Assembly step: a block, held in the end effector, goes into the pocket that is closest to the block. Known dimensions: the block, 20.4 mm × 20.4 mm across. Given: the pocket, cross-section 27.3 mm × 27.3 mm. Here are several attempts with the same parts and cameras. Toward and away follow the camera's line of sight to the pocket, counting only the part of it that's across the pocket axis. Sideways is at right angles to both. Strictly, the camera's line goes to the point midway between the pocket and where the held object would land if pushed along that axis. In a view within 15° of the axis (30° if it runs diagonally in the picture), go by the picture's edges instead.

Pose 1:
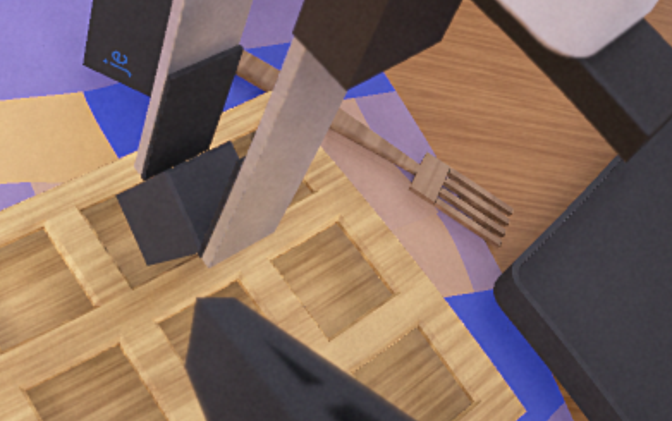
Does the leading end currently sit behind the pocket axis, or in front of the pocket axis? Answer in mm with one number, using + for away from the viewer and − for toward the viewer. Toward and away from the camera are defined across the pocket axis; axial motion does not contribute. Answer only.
-0.2
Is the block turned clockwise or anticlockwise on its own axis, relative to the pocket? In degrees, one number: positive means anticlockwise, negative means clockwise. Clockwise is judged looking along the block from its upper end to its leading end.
0
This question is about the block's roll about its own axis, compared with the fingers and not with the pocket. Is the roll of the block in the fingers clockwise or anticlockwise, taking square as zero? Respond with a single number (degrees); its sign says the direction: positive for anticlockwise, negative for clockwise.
0
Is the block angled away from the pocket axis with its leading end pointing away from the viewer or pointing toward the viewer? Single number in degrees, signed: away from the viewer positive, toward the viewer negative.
17

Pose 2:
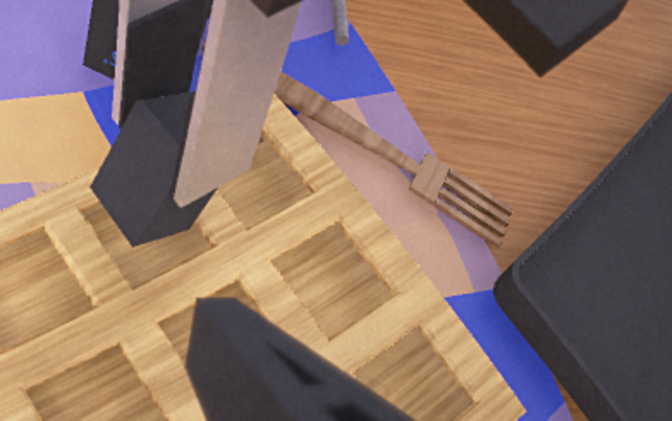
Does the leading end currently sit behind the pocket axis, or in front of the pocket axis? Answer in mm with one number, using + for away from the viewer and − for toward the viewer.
-4.8
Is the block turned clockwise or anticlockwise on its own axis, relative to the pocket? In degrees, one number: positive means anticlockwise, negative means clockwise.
0
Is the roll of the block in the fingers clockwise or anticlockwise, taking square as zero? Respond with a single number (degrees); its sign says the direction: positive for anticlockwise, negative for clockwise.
0
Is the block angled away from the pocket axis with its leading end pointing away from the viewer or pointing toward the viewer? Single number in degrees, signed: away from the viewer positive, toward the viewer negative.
-14

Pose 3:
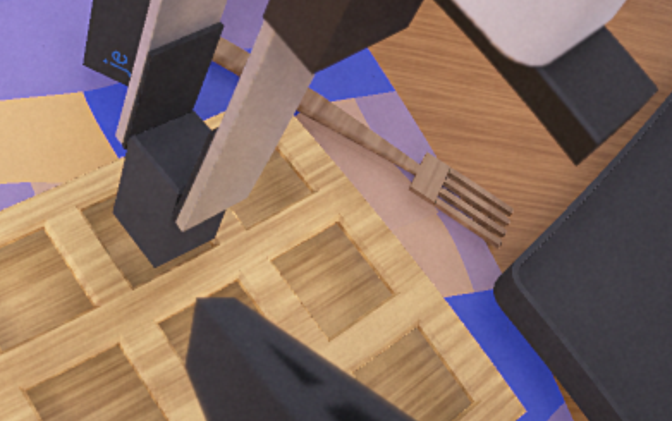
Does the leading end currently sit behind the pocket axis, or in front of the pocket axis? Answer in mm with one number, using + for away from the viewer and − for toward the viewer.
-0.9
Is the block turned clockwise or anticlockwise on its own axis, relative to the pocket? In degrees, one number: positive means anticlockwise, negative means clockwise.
0
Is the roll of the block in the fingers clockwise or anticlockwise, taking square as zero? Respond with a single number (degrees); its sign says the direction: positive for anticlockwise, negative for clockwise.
0
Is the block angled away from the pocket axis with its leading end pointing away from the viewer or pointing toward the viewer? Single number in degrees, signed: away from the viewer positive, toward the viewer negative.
-4

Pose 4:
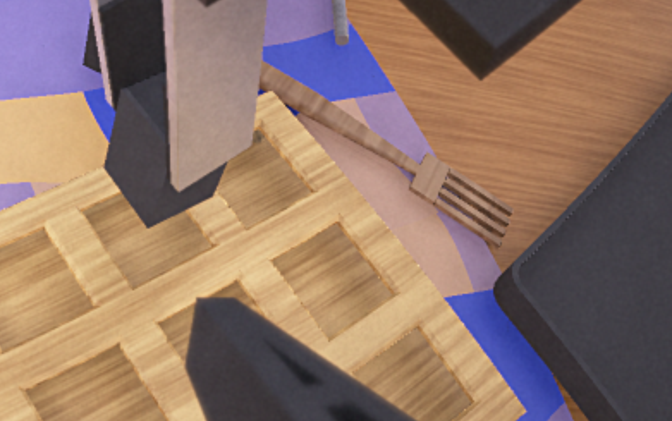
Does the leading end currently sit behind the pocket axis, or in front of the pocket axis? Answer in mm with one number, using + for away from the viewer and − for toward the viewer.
-1.7
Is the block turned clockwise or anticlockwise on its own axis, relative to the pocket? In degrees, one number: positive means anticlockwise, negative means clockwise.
0
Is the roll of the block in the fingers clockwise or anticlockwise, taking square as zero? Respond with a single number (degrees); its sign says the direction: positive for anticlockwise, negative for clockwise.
0
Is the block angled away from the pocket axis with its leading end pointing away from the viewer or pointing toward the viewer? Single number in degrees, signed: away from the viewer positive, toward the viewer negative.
0

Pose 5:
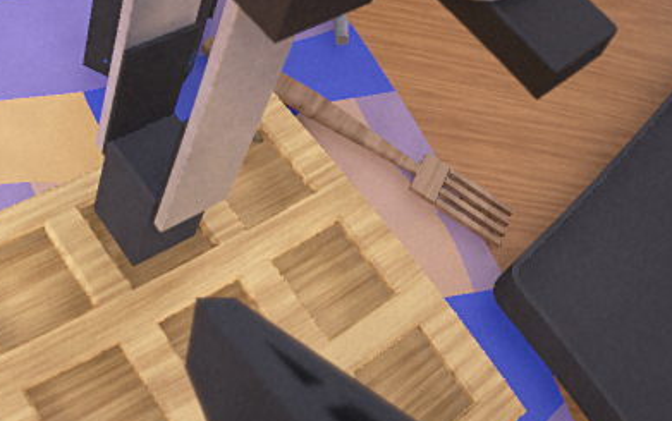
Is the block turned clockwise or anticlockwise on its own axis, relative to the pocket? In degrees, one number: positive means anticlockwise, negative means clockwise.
0
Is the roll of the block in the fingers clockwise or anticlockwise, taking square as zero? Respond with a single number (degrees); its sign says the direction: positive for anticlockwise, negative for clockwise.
0
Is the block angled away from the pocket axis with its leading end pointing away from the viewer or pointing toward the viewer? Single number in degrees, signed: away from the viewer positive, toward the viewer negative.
1

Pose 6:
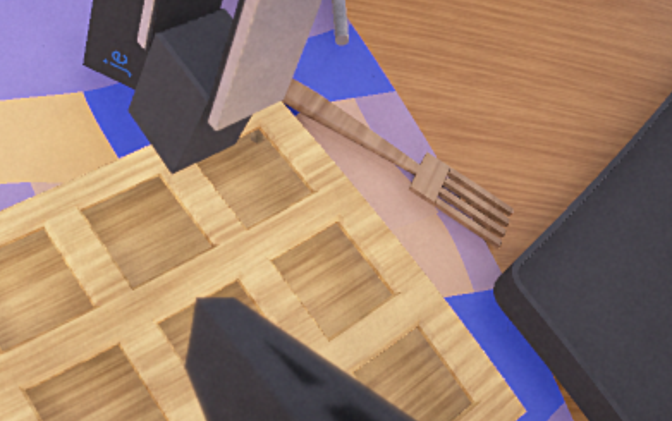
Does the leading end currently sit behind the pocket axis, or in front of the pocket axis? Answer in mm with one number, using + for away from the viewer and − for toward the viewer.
9.9
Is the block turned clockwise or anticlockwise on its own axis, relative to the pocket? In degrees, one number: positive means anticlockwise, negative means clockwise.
0
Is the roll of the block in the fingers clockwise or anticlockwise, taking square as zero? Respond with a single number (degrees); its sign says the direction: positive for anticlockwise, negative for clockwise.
0
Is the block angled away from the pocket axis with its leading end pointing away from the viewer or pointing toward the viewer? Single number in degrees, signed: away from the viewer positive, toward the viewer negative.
4

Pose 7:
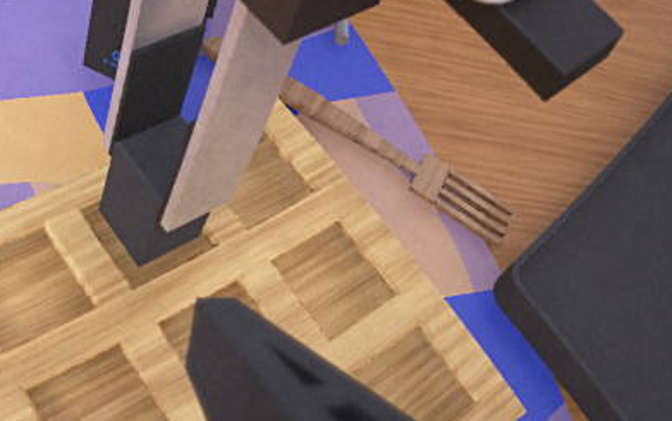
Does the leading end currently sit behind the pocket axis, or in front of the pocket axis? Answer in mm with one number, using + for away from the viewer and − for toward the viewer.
0.0
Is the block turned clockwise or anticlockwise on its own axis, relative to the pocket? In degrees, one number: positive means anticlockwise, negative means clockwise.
0
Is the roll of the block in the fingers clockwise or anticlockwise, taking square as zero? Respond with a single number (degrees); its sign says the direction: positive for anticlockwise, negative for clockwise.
0
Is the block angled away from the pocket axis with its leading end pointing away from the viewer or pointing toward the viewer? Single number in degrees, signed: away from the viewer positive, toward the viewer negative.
0

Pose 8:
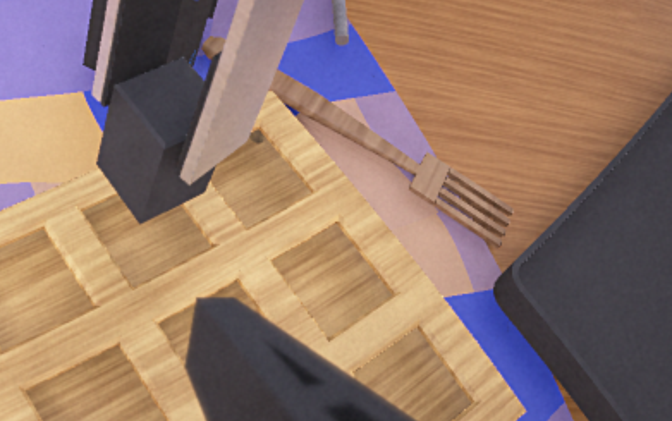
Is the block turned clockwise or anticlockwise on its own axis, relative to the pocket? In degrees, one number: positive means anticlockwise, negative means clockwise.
0
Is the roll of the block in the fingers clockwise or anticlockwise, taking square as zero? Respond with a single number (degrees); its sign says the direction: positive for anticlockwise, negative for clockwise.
-10
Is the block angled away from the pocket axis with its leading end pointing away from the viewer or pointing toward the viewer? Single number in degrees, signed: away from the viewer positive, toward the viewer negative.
0
